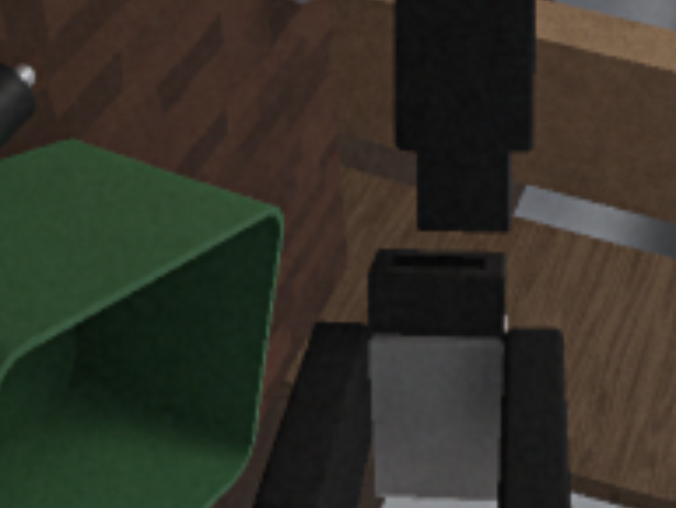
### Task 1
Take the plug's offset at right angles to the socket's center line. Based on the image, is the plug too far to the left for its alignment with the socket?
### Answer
No

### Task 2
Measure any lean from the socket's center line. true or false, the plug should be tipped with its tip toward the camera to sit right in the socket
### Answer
false
